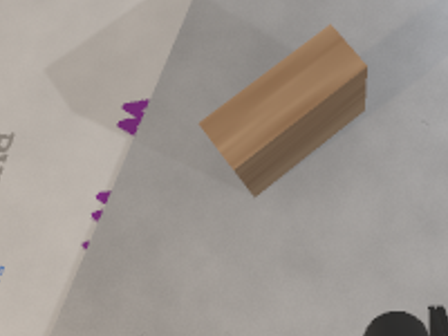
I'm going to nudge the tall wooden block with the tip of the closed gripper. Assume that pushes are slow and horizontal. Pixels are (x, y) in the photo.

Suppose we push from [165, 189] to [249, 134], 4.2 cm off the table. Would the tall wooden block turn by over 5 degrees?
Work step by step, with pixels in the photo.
In the photo, it goes mostly right.
The center of mass is at [290, 116]. Projected to the push's height, it's at [288, 108].
The push's line passes through the center of mass.
Pushing right, through the center of mass, slides it with almost no turn.
Answer: No
